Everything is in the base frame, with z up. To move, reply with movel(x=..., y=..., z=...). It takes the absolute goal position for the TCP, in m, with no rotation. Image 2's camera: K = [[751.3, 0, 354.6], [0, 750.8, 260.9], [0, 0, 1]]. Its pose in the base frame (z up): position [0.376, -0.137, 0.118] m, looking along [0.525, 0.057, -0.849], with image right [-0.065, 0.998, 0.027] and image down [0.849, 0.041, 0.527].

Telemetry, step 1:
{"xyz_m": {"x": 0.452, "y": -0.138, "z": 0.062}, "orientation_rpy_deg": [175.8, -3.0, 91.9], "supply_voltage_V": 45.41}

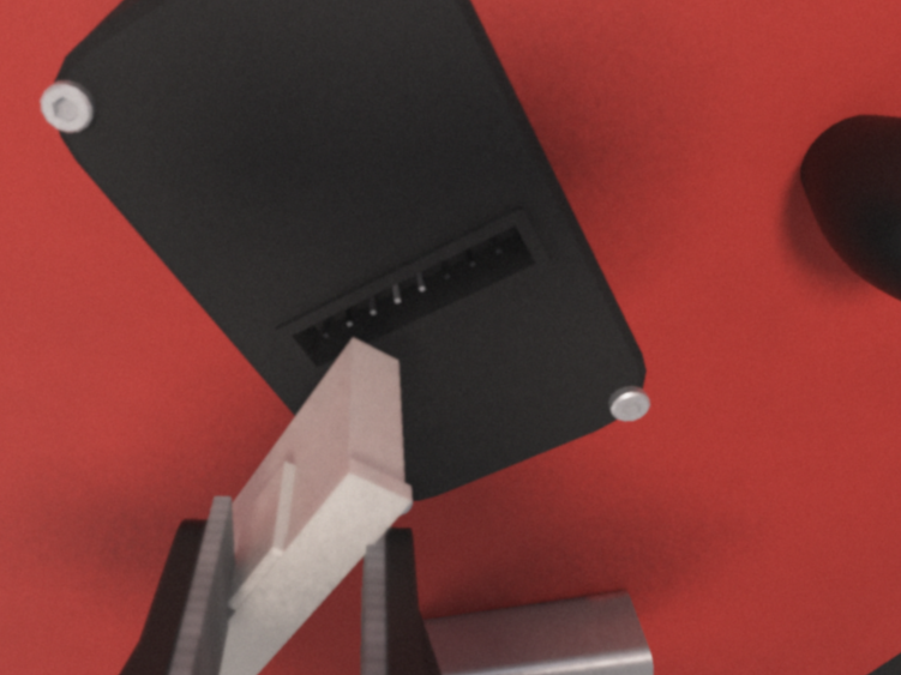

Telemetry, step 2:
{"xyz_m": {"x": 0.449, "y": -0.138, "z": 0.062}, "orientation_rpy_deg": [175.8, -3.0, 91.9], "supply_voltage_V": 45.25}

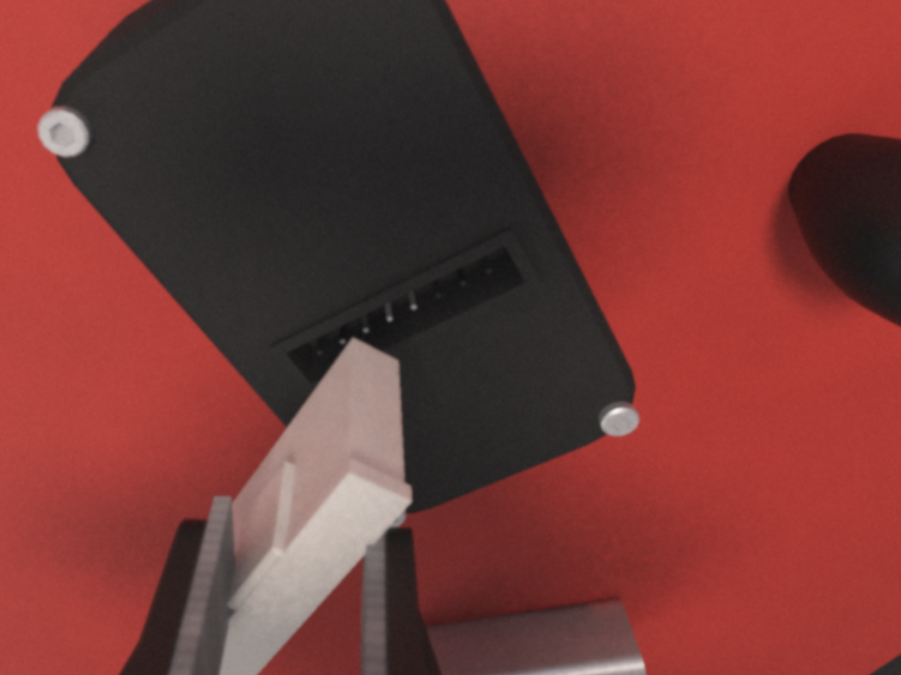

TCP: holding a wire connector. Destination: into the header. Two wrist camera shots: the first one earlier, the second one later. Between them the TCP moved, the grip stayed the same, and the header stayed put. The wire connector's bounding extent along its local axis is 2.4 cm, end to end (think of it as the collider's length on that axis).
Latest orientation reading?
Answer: [175.8, -3.0, 91.9]
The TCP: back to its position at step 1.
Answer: movel(x=0.452, y=-0.138, z=0.062)
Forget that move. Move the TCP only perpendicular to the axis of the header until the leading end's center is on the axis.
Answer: movel(x=0.441, y=-0.124, z=0.062)
